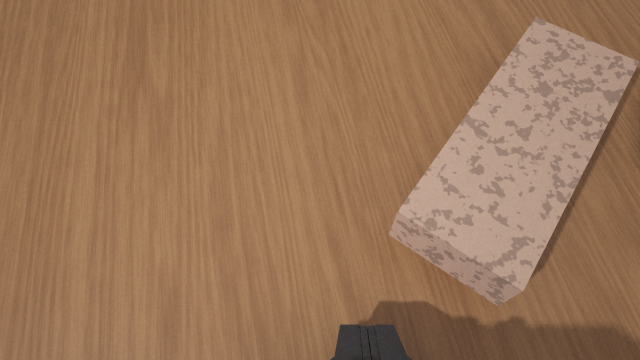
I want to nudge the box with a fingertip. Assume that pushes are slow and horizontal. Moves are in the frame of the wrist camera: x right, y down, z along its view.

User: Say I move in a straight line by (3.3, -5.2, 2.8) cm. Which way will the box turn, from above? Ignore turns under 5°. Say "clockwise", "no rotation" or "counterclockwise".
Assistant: clockwise

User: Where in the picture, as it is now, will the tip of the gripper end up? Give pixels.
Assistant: (446, 176)
